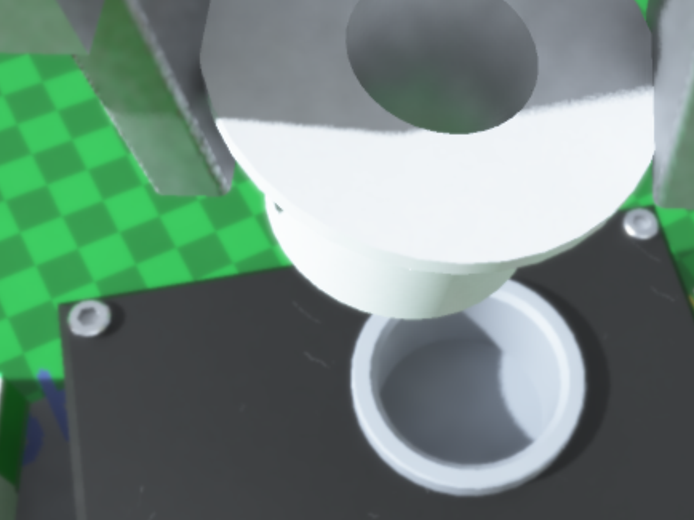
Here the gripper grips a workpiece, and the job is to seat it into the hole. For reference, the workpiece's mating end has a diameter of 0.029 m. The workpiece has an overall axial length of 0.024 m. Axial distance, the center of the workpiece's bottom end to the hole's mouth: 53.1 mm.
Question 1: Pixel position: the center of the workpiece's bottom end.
(404, 194)
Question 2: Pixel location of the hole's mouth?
(470, 373)
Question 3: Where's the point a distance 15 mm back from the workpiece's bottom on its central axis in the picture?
(427, 111)
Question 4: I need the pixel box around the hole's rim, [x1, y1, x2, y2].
[377, 290, 561, 462]
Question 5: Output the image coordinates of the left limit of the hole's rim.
(378, 359)
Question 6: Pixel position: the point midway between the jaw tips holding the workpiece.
(448, 105)
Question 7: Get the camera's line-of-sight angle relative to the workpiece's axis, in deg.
31
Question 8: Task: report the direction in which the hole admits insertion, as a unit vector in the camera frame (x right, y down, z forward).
[-0.12, 0.40, 0.91]
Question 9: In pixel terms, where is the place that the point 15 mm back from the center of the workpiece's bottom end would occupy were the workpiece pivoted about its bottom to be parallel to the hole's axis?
(408, 101)
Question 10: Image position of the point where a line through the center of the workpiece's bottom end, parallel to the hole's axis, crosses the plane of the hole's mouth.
(394, 380)
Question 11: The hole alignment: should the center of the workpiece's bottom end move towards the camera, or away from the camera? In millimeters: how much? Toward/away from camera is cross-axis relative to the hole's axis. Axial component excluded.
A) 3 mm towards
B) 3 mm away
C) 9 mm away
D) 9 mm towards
B
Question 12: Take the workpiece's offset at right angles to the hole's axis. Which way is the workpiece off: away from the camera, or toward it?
toward
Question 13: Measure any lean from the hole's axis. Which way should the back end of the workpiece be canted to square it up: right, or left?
It should be canted left.
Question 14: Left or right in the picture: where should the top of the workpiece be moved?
Left
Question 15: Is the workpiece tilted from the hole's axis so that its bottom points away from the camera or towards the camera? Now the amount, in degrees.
2 degrees away
